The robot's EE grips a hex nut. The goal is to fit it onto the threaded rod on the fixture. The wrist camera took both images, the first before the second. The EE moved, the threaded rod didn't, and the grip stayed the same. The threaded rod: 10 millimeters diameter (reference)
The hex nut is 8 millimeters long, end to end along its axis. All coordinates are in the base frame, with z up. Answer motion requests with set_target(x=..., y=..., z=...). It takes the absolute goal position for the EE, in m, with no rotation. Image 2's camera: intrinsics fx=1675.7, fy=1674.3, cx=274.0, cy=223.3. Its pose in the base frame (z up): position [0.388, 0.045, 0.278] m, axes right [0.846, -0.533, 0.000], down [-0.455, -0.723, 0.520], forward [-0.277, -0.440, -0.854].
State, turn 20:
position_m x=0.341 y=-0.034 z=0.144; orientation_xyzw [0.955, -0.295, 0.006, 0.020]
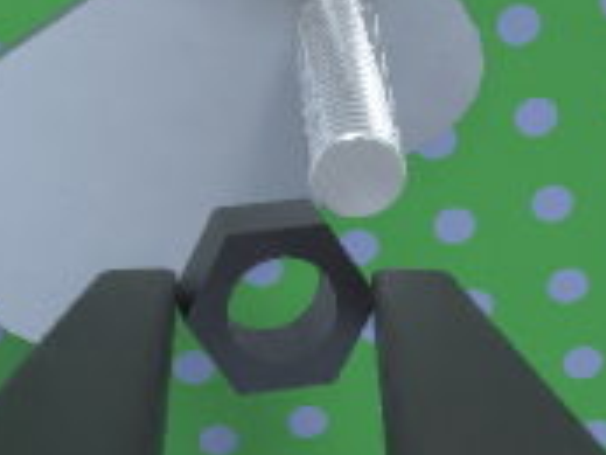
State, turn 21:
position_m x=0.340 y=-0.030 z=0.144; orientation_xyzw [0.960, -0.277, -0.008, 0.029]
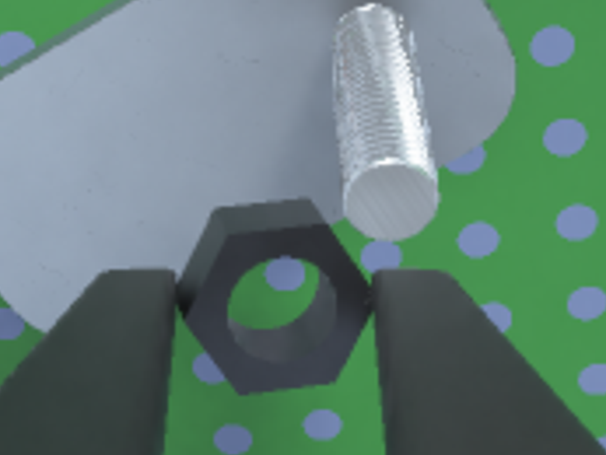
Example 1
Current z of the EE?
0.144

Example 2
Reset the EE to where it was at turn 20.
set_target(x=0.341, y=-0.034, z=0.144)
